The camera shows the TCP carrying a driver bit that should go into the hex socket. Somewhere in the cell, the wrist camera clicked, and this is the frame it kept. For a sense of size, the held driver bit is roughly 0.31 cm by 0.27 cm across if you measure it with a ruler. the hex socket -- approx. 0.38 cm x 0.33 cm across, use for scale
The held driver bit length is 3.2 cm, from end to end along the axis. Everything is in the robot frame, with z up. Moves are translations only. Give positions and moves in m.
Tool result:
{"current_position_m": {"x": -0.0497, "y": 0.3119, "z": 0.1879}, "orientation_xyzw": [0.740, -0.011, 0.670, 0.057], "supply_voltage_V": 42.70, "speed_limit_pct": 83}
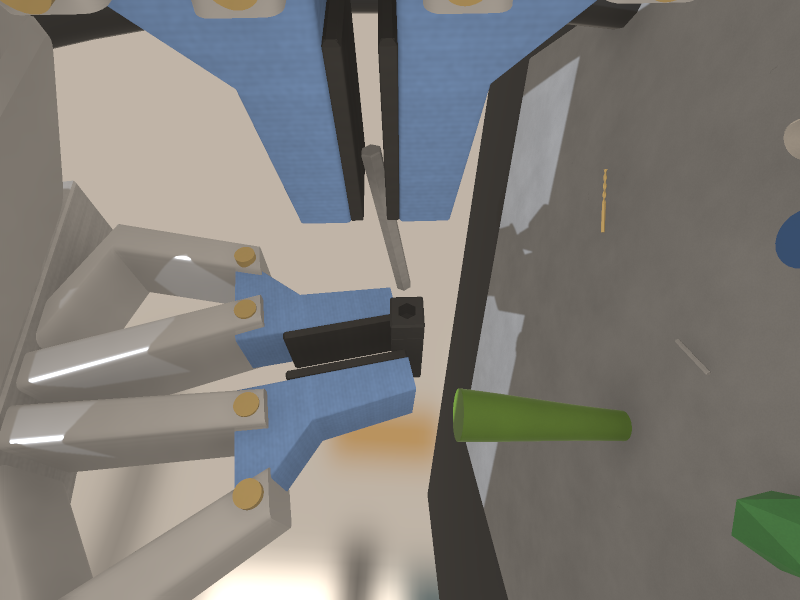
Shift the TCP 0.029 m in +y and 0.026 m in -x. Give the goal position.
{"x": -0.0757, "y": 0.3409, "z": 0.1879}
